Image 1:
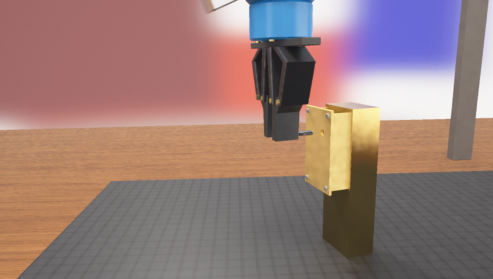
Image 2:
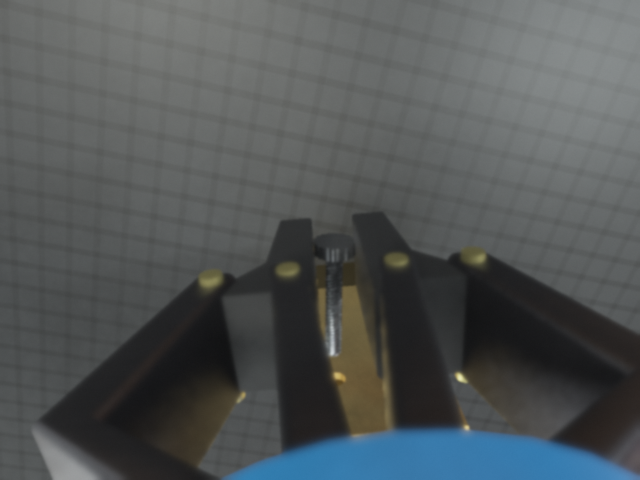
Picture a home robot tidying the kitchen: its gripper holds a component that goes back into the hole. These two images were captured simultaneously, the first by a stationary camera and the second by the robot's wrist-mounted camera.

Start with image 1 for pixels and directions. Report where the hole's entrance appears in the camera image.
(322, 132)

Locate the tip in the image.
(312, 132)

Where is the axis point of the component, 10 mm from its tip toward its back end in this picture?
(302, 133)

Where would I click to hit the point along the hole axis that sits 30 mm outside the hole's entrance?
(294, 135)

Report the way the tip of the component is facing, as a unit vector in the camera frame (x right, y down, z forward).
[0.97, -0.08, 0.23]

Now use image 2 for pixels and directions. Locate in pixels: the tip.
(333, 351)

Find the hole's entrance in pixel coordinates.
(335, 379)

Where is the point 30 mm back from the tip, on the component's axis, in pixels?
(334, 263)

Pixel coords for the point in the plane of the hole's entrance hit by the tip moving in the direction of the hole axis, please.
(335, 381)

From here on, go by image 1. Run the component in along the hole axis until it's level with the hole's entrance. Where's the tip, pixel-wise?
(322, 131)

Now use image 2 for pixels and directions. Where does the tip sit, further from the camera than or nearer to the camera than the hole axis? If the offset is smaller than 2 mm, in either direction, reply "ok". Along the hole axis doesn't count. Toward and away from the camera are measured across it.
ok

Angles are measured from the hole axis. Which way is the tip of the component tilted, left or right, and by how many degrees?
Left, 5 degrees

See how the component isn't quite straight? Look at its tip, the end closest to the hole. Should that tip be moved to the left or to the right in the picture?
Right
